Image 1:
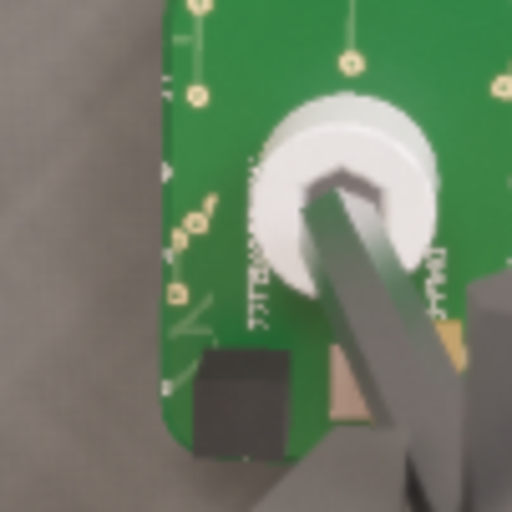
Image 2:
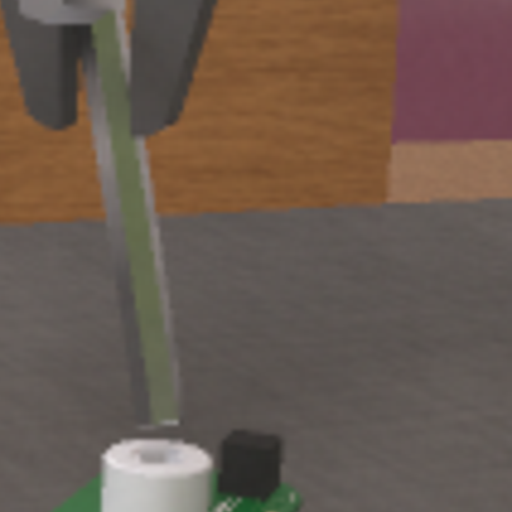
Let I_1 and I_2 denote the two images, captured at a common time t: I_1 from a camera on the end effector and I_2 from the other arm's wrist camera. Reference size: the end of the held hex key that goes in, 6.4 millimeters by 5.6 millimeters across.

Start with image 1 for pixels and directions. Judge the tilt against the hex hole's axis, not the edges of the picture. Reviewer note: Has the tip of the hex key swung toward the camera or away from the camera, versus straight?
The tip has swung 3° toward the camera.
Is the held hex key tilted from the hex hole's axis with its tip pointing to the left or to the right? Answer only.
left
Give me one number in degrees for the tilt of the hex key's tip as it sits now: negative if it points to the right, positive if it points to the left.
+15°
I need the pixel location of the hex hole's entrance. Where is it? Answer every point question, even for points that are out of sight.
[342, 214]
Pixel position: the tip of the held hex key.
[334, 225]
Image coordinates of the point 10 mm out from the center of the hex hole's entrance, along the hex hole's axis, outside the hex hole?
[334, 256]
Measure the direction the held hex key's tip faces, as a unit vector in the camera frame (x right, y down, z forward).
[-0.23, -0.32, 0.92]
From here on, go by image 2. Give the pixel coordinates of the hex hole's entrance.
[158, 455]
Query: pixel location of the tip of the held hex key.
[161, 423]
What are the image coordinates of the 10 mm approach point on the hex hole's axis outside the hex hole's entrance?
[163, 380]
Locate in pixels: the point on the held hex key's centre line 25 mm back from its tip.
[133, 229]
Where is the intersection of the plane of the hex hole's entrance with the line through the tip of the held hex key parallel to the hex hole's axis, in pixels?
[159, 457]
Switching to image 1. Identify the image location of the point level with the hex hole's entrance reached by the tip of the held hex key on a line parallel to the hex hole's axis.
[338, 207]
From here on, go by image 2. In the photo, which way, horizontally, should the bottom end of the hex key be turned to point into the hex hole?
Left
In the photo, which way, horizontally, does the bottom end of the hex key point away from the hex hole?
Right
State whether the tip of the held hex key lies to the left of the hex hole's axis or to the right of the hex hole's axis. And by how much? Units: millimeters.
0.1 mm right
